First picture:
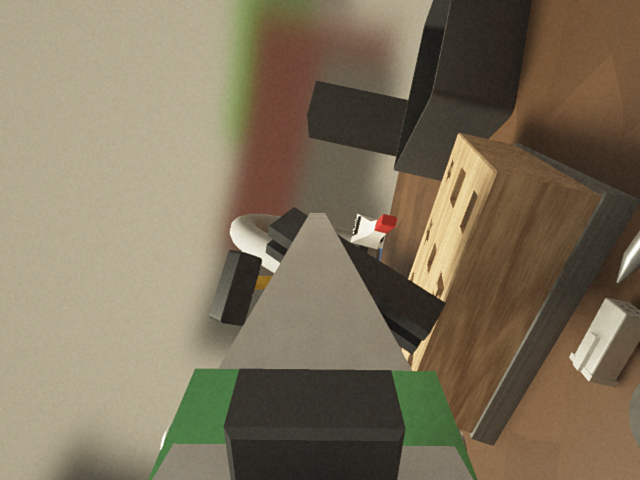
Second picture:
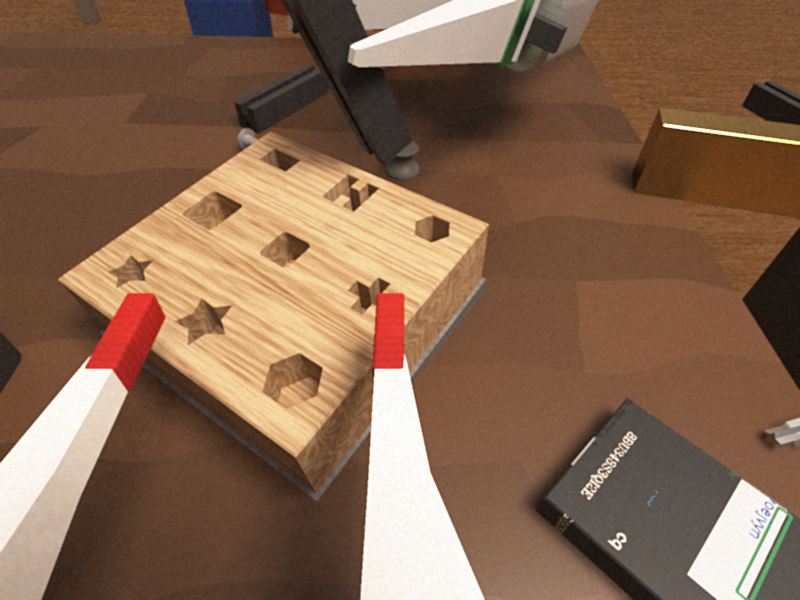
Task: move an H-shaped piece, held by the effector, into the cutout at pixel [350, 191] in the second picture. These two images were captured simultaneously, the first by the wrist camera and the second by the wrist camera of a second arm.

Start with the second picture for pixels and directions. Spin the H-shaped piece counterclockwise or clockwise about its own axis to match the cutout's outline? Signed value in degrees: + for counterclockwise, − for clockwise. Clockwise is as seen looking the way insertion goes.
+19
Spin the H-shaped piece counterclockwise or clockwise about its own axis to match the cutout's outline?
counterclockwise
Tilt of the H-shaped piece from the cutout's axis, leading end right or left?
right
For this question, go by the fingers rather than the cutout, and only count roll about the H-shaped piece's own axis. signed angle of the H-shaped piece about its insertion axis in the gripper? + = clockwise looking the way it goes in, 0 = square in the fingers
+13°
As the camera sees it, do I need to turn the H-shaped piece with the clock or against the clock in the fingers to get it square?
against
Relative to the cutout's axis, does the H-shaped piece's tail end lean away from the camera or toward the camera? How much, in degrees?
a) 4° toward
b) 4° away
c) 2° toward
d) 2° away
a
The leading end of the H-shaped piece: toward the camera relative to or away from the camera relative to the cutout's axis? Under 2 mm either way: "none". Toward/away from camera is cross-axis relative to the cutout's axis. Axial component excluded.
away
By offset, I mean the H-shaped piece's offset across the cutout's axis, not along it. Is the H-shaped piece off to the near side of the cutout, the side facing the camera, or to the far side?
far
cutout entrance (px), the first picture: x=435, y=295
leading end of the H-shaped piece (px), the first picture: x=429, y=329
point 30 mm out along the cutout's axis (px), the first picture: x=369, y=276
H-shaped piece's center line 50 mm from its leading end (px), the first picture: x=319, y=256
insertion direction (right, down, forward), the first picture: [0.96, 0.26, -0.13]
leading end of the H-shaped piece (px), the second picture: x=388, y=145
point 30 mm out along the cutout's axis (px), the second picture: x=340, y=126
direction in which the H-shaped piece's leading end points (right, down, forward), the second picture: [0.34, 0.49, 0.80]
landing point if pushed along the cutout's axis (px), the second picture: x=388, y=154
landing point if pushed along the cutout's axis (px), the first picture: x=441, y=332
